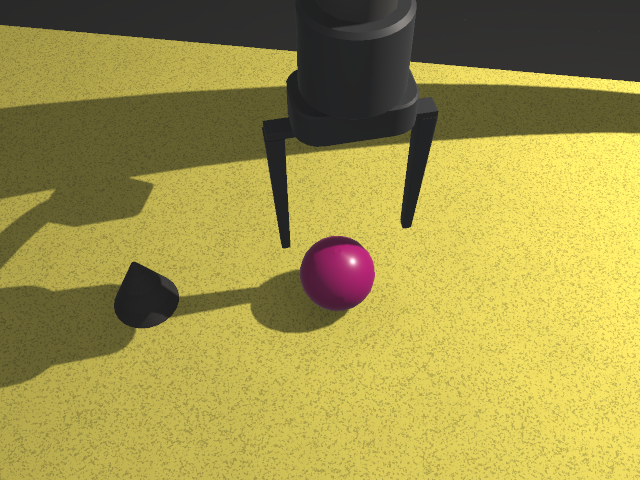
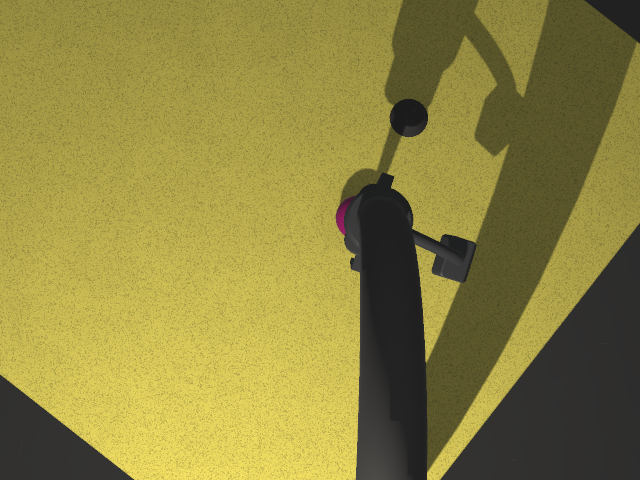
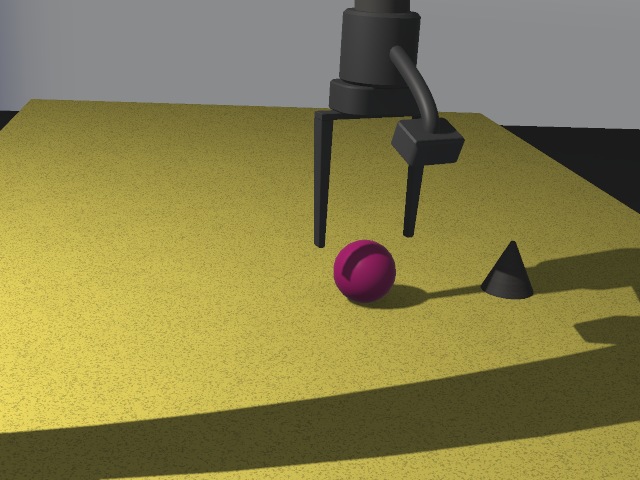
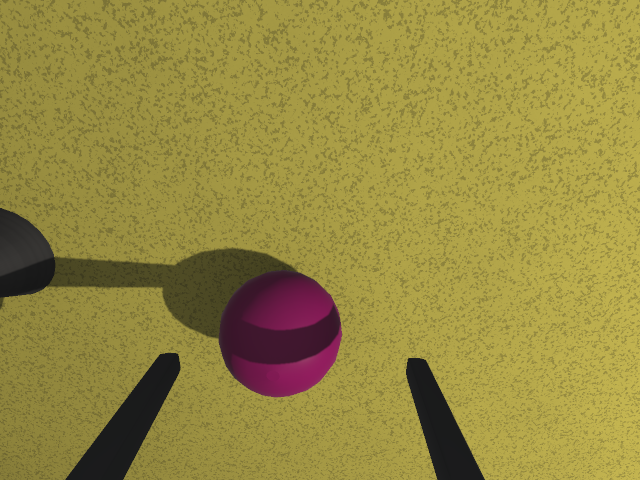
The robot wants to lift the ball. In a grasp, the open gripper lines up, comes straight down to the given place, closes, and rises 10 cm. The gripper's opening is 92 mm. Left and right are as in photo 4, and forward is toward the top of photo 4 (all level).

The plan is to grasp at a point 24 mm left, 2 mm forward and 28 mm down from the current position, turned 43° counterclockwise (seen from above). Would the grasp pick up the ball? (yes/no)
no
